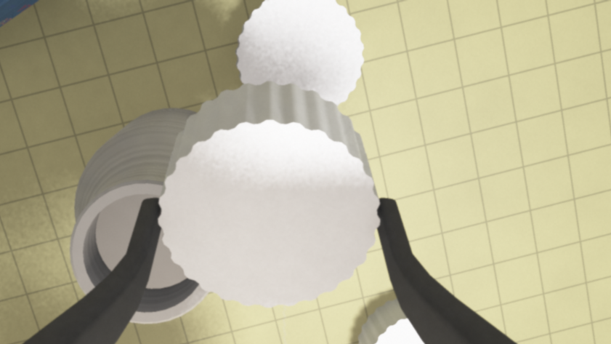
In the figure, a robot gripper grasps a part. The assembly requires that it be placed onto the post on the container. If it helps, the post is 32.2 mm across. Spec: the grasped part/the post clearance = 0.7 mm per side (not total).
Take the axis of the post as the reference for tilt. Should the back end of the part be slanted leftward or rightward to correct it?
It should be slanted rightward.
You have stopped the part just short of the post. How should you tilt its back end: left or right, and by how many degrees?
Right, 4°
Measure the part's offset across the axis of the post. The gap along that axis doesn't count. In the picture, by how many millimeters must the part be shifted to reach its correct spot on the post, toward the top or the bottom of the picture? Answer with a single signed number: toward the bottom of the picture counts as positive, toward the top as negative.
+18.2 mm
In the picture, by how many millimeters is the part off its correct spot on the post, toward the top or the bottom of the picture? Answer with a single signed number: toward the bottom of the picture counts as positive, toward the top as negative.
-18.2 mm
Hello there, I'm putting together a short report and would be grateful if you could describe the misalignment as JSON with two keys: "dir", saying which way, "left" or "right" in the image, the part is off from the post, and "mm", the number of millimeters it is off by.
{"dir": "right", "mm": 25.8}
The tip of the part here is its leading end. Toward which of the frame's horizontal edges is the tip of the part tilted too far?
Toward the top edge
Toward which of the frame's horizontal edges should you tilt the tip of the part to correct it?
Toward the bottom edge
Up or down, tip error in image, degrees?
Up 18°
